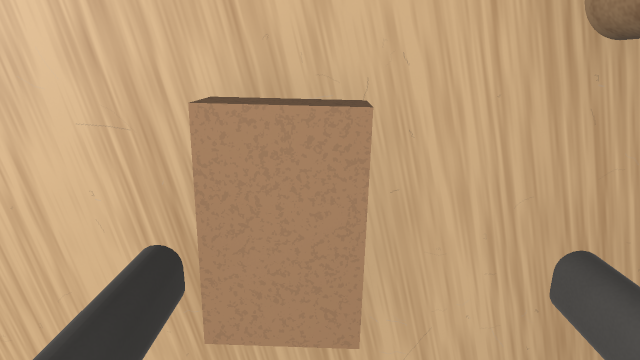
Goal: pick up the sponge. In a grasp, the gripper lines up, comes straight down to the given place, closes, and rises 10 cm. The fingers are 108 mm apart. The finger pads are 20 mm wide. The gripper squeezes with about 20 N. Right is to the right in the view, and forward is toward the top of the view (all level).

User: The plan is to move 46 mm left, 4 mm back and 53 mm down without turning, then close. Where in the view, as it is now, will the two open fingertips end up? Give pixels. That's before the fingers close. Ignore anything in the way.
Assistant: [123, 219] and [373, 222]

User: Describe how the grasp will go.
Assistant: It's held firmly, and lifts cleanly.
